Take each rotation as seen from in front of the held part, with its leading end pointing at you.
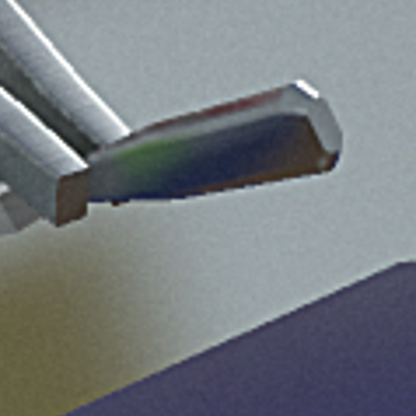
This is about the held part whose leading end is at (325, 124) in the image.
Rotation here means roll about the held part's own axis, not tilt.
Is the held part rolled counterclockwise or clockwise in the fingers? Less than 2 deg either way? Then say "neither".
counterclockwise
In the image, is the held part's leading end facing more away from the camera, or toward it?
toward
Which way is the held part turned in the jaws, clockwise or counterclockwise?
counterclockwise
